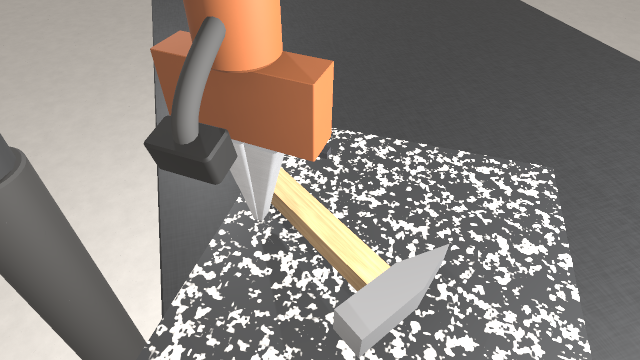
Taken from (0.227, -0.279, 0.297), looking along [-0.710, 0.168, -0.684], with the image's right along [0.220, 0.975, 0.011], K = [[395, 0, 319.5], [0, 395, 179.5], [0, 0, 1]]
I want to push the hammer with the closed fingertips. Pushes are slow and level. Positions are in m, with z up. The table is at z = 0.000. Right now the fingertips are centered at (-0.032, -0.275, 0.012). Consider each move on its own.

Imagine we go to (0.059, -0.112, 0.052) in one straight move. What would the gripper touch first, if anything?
The hammer

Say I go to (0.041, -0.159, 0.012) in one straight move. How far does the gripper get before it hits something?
About 0.024 m

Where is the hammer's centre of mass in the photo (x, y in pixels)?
(380, 288)

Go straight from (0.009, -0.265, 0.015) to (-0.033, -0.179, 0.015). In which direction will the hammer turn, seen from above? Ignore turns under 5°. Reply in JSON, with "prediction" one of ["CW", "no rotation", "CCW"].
{"prediction": "CW"}

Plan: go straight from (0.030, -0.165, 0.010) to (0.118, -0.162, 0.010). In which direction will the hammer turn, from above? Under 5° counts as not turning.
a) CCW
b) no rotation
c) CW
c

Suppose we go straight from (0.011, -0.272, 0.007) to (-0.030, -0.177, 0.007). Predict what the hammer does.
It slides, and turns clockwise by about 40° (seen from above).

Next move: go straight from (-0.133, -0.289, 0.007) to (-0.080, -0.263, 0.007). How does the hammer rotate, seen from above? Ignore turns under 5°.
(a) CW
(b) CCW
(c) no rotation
c

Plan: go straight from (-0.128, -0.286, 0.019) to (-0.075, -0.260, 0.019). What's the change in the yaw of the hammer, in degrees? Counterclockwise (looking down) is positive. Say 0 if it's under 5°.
0
